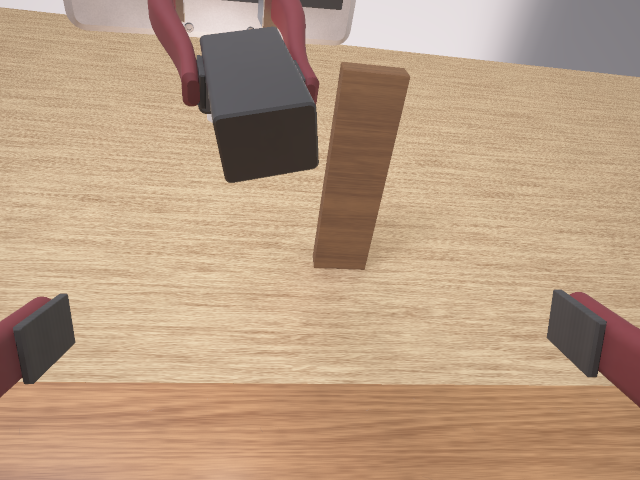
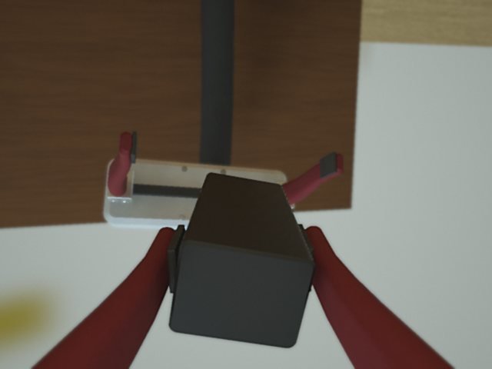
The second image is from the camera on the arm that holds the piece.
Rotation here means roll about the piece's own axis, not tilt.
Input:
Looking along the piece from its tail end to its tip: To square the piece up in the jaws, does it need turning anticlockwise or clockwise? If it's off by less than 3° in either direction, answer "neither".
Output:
Anticlockwise
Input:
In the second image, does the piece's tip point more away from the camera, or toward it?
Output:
Away
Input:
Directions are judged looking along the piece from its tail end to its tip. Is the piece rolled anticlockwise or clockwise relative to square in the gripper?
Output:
Clockwise
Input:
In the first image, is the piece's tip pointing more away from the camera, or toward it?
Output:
Toward
